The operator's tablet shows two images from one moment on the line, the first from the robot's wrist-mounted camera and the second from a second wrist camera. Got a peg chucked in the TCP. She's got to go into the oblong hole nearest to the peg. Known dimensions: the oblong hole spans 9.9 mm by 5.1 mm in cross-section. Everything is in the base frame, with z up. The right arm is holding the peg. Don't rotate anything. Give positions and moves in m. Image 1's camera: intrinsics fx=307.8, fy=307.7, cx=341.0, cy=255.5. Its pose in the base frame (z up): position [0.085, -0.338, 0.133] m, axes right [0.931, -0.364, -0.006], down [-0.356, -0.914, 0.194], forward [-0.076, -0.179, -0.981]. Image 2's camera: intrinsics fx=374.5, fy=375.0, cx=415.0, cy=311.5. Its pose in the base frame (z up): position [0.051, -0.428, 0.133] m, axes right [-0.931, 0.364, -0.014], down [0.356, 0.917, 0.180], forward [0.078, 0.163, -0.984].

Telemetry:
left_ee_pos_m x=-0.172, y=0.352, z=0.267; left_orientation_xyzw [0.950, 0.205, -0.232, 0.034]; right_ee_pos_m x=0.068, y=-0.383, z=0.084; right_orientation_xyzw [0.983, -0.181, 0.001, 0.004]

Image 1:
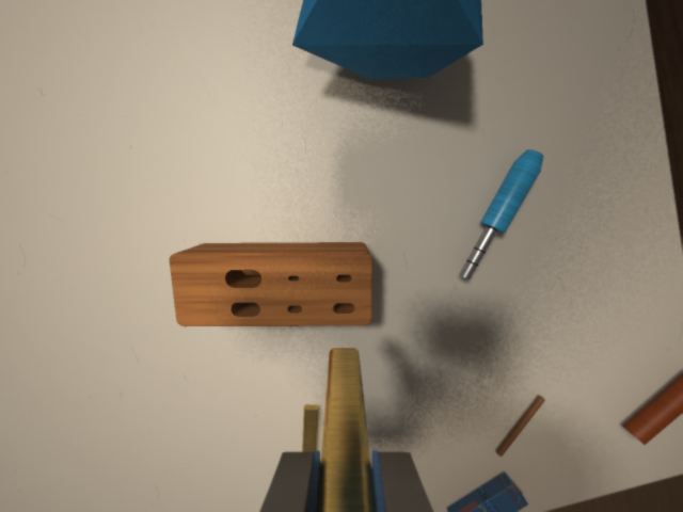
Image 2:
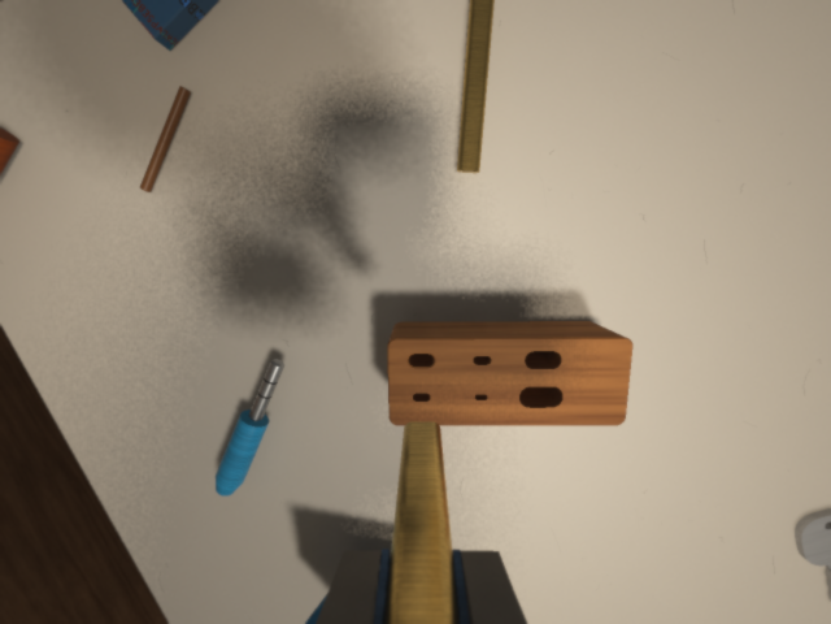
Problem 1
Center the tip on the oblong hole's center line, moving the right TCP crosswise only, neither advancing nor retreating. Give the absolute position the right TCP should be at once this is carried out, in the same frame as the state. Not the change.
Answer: x=0.067, y=-0.386, z=0.084
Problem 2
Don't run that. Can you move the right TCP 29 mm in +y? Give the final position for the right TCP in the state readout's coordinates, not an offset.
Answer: x=0.068, y=-0.354, z=0.084
